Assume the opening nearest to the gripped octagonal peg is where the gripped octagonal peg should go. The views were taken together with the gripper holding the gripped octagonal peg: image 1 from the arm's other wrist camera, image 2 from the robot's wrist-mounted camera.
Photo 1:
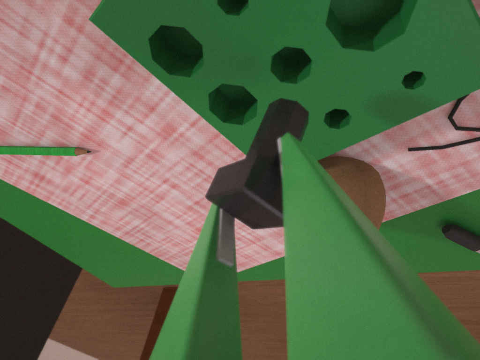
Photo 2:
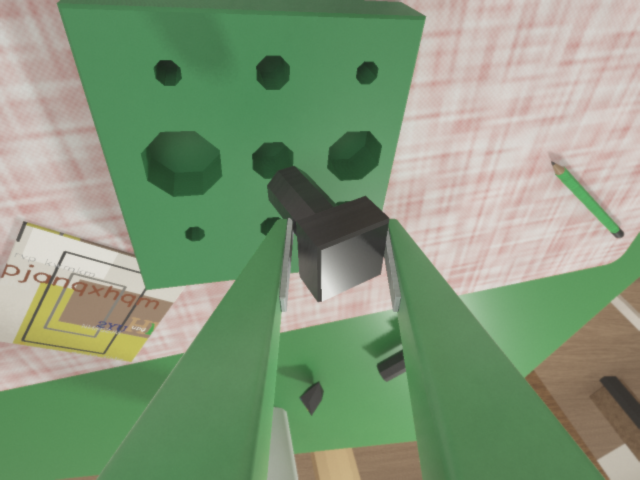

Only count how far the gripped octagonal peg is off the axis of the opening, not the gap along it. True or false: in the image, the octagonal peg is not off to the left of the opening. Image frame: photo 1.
True
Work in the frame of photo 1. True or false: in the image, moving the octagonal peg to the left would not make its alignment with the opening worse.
True
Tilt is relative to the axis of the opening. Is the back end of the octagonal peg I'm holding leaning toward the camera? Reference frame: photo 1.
No.
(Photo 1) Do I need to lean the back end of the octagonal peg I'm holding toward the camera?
Yes.
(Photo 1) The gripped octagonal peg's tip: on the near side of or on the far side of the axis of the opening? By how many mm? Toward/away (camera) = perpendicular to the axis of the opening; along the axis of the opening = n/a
Far side, 4 mm
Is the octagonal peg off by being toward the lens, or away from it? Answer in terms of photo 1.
Away from the lens, 4 mm.
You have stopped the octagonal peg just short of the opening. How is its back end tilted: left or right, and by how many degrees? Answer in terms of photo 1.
Left, 11°
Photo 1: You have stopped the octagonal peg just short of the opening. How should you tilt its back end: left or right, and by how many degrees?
Right, 11°
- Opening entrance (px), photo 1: (291, 66)
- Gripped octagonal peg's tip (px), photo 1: (288, 113)
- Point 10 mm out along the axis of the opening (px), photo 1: (289, 78)
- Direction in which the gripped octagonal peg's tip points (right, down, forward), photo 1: [0.37, -0.83, 0.42]
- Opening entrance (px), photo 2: (273, 161)
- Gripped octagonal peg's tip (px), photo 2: (287, 186)
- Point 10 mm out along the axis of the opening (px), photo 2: (276, 172)
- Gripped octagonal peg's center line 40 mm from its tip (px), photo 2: (339, 247)
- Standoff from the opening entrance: 28 mm
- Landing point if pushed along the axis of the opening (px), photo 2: (276, 151)
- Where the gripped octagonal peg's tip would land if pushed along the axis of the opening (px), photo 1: (294, 74)
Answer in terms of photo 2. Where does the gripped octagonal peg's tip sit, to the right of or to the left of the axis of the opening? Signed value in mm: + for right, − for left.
3
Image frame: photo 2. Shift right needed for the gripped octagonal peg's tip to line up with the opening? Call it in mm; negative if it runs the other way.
-3
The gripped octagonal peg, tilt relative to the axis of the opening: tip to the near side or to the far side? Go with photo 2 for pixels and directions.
Near side
